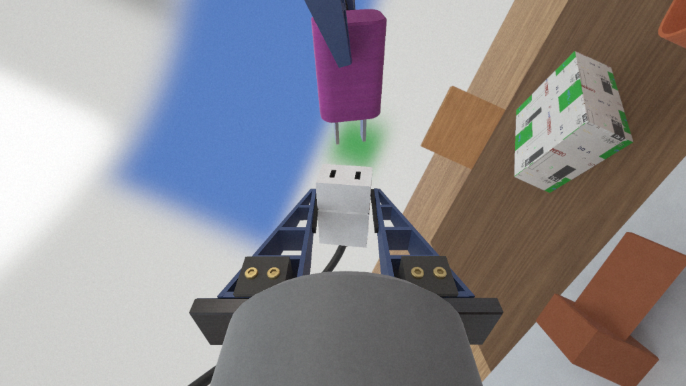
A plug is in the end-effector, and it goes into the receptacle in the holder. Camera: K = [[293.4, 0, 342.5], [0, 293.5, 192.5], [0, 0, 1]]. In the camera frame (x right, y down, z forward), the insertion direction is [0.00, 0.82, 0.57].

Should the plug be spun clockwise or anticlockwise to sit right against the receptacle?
clockwise
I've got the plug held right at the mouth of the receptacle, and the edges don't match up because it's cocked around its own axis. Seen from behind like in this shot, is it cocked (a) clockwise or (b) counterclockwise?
b
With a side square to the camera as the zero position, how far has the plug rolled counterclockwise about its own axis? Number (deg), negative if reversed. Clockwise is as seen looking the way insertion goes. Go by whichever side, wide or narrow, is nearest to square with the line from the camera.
9
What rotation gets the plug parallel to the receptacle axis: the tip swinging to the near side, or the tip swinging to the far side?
Near side
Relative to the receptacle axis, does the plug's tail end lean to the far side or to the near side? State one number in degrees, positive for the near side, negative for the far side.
11
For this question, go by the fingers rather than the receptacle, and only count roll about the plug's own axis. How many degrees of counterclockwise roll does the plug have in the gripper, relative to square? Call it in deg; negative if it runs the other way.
15
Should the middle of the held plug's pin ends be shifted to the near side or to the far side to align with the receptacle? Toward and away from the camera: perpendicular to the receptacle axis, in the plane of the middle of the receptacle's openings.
Near side
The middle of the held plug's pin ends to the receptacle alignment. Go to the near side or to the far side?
Near side
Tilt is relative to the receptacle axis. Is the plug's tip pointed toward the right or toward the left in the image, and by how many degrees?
Toward the right, 2°
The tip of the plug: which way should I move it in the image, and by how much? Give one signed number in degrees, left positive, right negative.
2°
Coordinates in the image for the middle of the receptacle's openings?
(345, 174)
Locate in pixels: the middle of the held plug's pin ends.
(350, 139)
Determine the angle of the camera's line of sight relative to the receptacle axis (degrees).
59 degrees
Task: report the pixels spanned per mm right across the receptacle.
2.0
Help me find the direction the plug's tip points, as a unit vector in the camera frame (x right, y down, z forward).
[0.03, 0.70, 0.71]
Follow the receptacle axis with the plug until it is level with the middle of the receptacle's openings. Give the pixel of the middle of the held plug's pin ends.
(349, 170)
